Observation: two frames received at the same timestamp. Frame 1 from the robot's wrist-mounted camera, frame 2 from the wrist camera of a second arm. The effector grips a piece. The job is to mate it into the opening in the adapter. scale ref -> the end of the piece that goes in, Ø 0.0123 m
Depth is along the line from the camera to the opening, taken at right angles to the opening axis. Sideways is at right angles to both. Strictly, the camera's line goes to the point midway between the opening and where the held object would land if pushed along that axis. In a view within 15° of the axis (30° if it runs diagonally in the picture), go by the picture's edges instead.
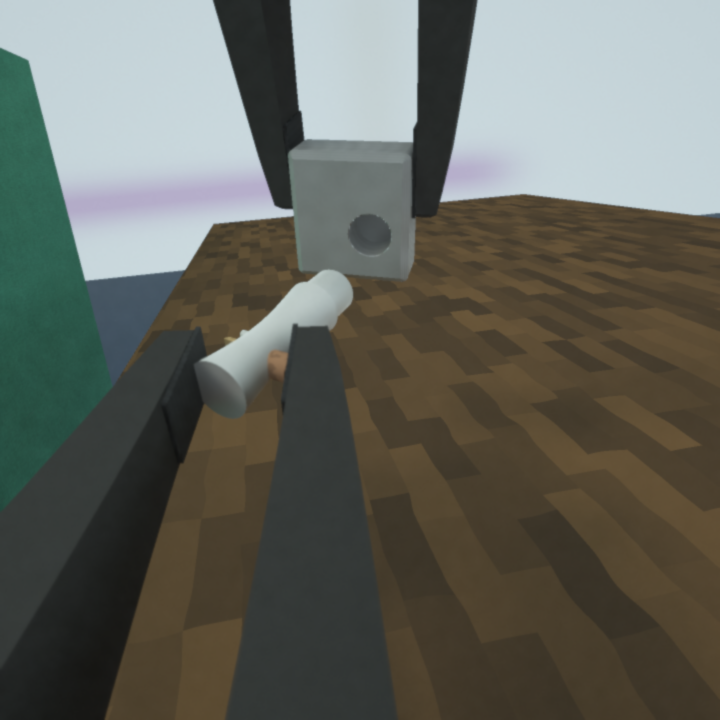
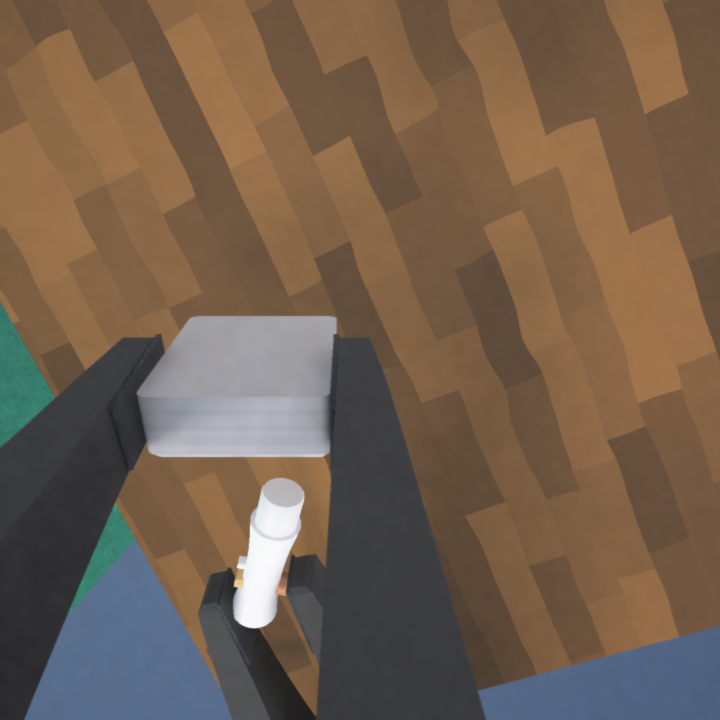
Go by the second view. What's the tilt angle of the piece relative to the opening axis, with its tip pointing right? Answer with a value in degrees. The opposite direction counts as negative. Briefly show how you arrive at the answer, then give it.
Tip at [283, 492]
30 mm back along its center line: [264, 564]
If it were straight, that would be at [289, 568]
The difference has a component of 24.2 px left
At about 3.3 px/mm, that's 24.2 / 3.3 = 7.3 mm
Its back end leans asin(7.3 / 30) = 14° that way, so its tip points right
So: 14
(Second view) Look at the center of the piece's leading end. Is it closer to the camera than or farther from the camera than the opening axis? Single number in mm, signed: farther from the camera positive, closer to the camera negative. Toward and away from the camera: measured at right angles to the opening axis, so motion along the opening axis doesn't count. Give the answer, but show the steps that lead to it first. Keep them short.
The second view: tip at [283, 492], opening at [286, 400]
The first view: tip at [334, 289], opening at [369, 235]
Let g be the gap along the axis, d the offset away from the second view's camera, and s the offset to the right in the second view
s ≈ -2.4 mm
In the second view it looks 25.7 mm out along the axis: 0.86 g - 0.51 d - 0.01 s = 25.7
In the first view it looks 17.4 mm out along the axis: 0.42 g + 0.85 d - 0.31 s = 17.4
Solving: g = 32.1 mm, d = 3.7 mm
So: 3.7
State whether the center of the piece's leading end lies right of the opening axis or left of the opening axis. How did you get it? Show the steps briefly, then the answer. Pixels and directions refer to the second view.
Tip at [283, 492], opening at [286, 400]
Gap along the axis ≈ 32.1 mm
Pushed straight in, it lands at [276, 394]
Its miss has a component of 9.6 px left
Scale that way ≈ 3.98 px/mm
Offset = 9.6 / 3.98 = 2.4 mm
So: left
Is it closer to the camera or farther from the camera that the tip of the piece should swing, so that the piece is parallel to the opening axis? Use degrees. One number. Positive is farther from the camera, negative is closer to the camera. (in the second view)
3
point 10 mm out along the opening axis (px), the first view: [362, 248]
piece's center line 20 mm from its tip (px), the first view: [294, 323]
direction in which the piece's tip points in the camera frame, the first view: [0.47, -0.52, 0.71]
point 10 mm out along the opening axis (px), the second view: [288, 433]
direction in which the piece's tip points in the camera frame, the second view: [0.25, -0.86, -0.45]
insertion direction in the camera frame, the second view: [0.00, -0.90, -0.45]
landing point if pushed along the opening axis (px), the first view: [360, 244]
